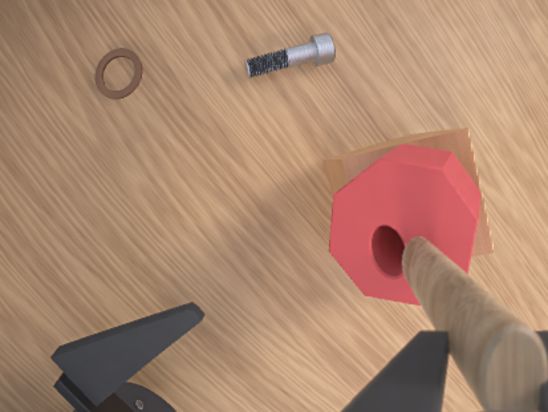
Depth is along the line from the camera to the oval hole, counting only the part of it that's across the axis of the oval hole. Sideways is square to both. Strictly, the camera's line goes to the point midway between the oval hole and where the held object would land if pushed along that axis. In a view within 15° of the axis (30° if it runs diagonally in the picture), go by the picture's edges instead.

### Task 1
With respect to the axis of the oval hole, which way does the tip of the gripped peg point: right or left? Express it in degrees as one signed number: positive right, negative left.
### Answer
-11
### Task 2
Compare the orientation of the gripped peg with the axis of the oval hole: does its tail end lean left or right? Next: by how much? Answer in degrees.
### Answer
Right, 11°
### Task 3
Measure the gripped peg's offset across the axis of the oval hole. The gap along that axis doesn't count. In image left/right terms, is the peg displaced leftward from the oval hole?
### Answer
No
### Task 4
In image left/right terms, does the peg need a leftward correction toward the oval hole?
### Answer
Yes
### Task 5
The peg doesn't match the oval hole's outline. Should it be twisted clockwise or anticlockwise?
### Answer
anticlockwise
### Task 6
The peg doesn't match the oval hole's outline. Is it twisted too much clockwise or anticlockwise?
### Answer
clockwise
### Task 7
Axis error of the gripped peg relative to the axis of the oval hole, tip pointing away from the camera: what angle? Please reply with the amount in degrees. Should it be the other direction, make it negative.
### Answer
16
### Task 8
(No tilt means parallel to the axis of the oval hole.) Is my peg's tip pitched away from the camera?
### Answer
Yes.
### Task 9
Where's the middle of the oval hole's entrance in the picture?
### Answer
x=388, y=252
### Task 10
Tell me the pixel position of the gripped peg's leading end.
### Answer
x=418, y=263
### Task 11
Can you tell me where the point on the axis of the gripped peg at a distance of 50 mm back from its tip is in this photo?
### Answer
x=444, y=294
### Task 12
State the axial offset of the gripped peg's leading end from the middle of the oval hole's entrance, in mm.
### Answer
2 mm
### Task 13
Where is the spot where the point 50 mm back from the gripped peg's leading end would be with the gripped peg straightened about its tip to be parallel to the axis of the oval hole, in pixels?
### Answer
x=397, y=319
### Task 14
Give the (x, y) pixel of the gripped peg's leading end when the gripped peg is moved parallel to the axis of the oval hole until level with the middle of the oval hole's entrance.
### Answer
x=419, y=261
